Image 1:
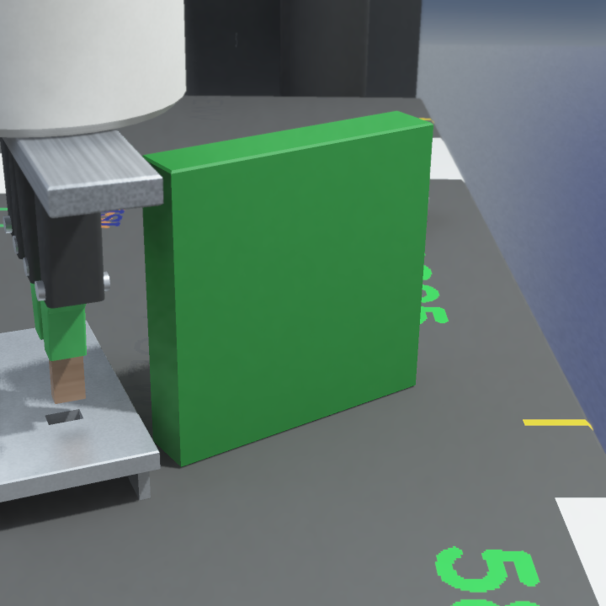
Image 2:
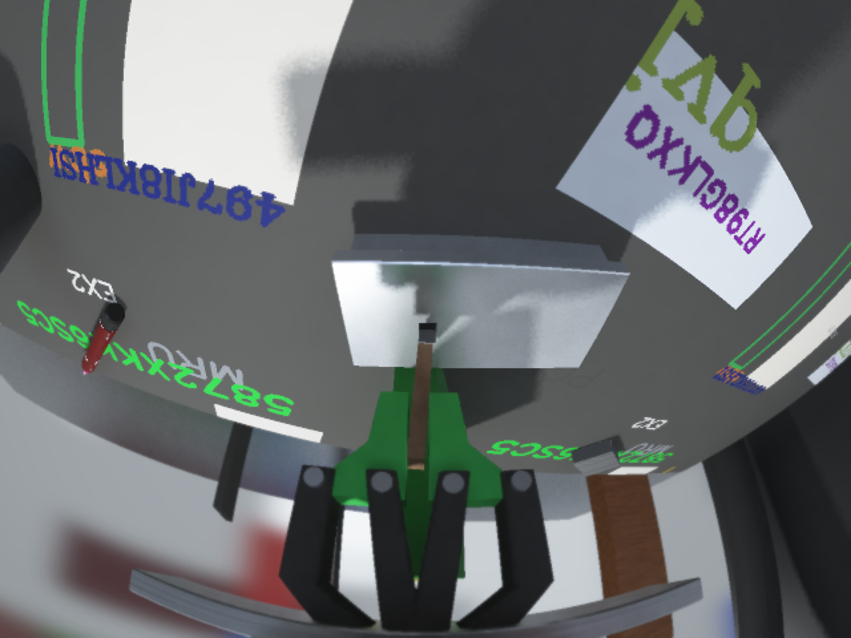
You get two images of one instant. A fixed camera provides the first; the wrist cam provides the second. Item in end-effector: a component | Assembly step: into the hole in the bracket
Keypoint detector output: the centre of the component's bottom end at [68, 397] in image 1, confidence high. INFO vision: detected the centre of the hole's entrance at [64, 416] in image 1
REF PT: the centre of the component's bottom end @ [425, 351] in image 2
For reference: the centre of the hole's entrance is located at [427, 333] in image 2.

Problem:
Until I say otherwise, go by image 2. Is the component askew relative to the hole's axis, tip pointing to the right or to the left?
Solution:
right
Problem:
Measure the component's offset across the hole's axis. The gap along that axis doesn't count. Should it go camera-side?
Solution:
Yes.
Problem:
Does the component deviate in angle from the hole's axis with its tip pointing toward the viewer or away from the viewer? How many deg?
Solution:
0°
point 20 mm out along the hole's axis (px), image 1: [58, 349]
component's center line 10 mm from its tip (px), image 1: [66, 364]
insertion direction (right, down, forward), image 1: [-0.02, 0.91, 0.42]
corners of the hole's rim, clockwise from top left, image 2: [418, 322], [437, 323], [435, 342], [418, 342]
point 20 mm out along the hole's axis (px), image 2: [427, 389]
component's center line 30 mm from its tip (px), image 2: [417, 446]
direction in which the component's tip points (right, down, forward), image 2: [0.06, -0.73, 0.68]
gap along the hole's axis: 6 mm
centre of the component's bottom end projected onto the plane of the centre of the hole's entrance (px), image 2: [425, 336]
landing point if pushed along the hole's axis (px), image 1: [70, 417]
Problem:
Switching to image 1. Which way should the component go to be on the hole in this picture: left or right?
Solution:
left
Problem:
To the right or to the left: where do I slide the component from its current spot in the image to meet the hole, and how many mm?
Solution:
To the left, 2 mm
